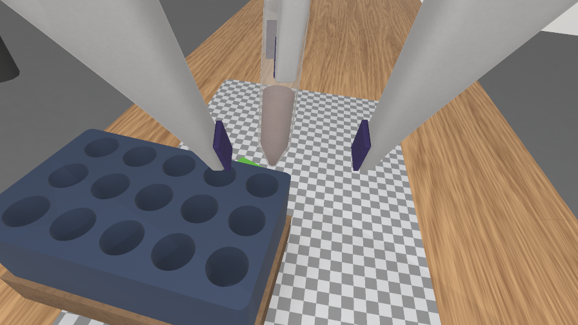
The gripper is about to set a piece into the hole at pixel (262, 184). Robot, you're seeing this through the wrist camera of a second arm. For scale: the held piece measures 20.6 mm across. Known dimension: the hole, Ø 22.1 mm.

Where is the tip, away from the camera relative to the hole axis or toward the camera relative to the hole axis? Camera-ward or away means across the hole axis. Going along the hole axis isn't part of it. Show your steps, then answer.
Tip at x=272, y=164, hole at x=262, y=184
Gap along the axis ≈ 9.4 mm
Pushed straight in, it lands at x=271, y=174
Its miss has a component of 10.9 px away from the camera
Scale that way ≈ 1.05 px/mm
Offset = 10.9 / 1.05 = 10.4 mm
So: away
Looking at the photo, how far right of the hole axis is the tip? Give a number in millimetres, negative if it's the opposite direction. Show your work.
Tip at x=272, y=164, hole at x=262, y=184
Gap along the axis ≈ 9.4 mm
Pushed straight in, it lands at x=271, y=174
Its miss has a component of 8.9 px right
Scale that way ≈ 1.48 px/mm
Offset = 8.9 / 1.48 = 6.0 mm
So: 6.0
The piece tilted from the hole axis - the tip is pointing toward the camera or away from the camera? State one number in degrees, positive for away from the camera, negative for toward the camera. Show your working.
If it were straight, the piece would be seen about 47° from end-on
It's seen about 45° from end-on
Its tail end leans 47 - 45 = 2° toward the camera, so its tip points away from the camera
So: 2
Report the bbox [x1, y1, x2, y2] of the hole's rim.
[245, 173, 278, 197]
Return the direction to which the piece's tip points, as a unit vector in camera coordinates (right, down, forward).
[-0.11, 0.71, 0.69]
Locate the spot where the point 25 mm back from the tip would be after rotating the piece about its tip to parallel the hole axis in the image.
x=274, y=134
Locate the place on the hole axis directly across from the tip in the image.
x=262, y=174
